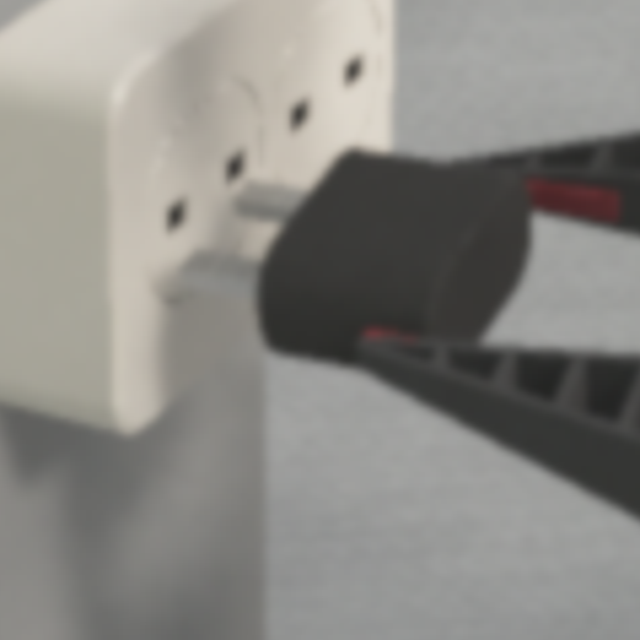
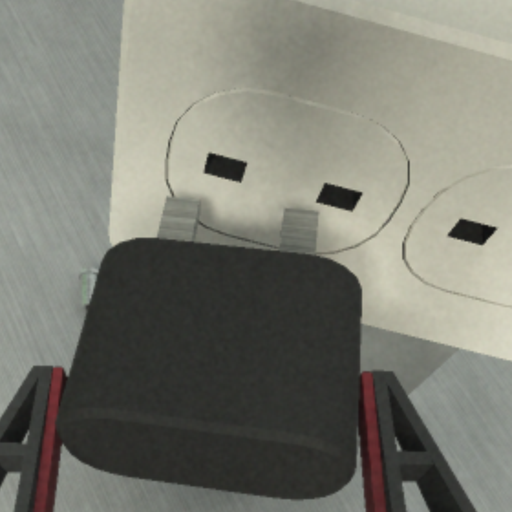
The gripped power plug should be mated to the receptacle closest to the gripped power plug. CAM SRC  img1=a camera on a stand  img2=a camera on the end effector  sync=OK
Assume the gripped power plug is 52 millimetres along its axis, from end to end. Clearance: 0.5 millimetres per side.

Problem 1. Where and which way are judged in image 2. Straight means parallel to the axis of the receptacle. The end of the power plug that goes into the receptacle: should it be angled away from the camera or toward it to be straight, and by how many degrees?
Toward the camera, 2°
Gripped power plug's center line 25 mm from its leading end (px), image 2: (224, 316)
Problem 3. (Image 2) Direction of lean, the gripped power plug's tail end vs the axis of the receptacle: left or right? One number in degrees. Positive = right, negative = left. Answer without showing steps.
1
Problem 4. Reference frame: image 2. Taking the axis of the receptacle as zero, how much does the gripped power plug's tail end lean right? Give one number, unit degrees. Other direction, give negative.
1
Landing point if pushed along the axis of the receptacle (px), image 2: (245, 190)
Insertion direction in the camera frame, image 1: [-0.85, -0.23, 0.47]
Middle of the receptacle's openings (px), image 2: (282, 182)
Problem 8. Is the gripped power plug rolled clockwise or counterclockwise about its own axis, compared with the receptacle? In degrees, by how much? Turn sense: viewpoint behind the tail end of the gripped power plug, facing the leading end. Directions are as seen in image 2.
10° counterclockwise
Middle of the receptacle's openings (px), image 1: (205, 191)
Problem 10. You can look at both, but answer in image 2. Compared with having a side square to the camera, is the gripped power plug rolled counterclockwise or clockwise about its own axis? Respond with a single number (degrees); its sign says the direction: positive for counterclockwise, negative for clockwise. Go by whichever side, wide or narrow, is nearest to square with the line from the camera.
3
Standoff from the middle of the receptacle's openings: 4.8 mm
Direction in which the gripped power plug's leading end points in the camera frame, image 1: [-0.86, -0.19, 0.47]
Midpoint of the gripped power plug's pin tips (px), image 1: (213, 231)
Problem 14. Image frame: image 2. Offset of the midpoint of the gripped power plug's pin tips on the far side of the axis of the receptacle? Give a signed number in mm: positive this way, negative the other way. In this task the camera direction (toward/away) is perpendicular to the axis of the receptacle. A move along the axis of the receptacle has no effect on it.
3.4
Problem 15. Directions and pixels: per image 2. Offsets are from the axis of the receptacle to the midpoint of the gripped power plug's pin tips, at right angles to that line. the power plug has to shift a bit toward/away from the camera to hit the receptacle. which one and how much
toward, 3.4 mm
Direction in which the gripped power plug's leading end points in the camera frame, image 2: [0.16, -0.87, 0.47]
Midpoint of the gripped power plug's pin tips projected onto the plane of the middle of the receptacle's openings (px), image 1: (189, 226)
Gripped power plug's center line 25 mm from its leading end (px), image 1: (341, 254)
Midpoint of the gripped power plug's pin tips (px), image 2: (241, 209)
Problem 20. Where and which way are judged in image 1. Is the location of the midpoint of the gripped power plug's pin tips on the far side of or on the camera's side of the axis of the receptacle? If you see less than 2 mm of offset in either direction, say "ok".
Camera's side
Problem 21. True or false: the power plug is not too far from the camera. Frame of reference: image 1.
True
